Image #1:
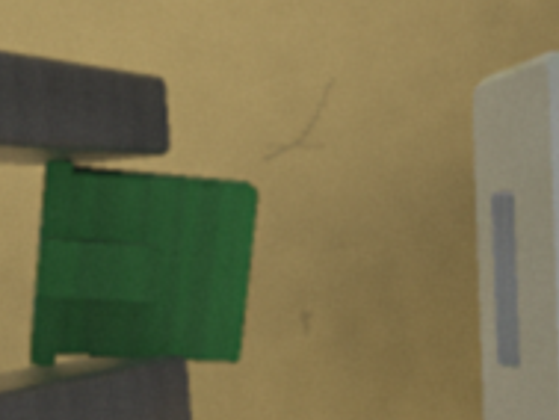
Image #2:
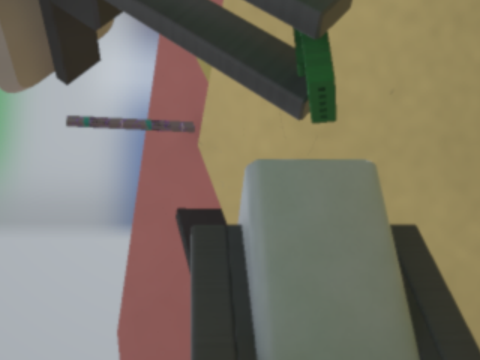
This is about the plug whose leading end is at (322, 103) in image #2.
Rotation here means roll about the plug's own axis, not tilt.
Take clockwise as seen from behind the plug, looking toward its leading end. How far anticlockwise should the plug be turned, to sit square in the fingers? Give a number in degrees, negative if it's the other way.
12
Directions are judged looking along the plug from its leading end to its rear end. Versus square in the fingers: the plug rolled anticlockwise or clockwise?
anticlockwise
